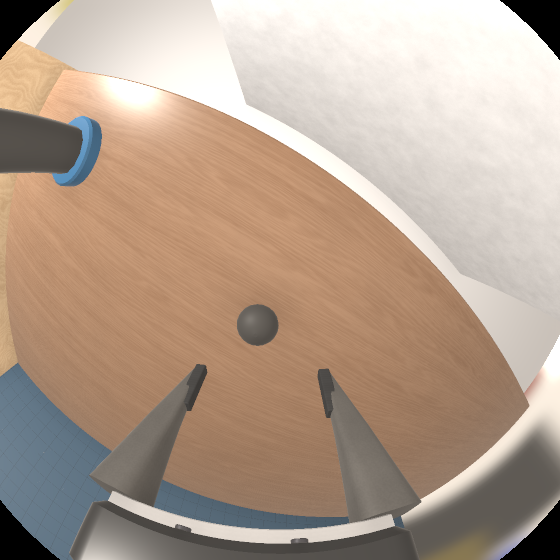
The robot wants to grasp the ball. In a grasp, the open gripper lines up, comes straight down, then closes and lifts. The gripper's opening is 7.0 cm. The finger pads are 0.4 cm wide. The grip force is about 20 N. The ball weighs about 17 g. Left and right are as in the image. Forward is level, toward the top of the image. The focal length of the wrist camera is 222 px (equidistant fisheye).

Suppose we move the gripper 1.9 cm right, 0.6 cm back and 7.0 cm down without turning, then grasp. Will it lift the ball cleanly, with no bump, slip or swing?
No

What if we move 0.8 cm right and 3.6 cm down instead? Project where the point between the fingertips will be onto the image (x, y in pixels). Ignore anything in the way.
(275, 342)

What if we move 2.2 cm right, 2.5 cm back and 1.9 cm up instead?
(296, 420)

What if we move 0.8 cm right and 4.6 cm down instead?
(275, 336)

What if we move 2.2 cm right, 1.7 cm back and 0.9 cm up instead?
(296, 401)

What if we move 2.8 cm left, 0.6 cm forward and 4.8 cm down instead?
(230, 327)

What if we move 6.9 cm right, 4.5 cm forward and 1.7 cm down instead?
(371, 294)

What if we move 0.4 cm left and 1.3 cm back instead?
(255, 387)

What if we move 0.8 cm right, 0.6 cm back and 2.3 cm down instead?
(275, 359)
